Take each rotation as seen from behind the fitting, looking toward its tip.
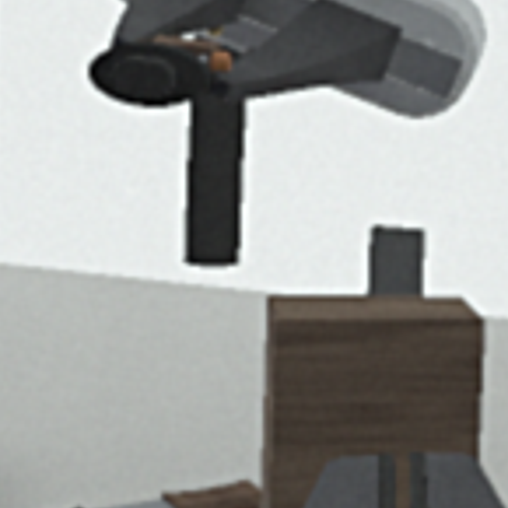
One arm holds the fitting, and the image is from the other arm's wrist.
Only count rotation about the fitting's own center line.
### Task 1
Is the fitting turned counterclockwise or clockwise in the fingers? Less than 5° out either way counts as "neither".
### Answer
clockwise
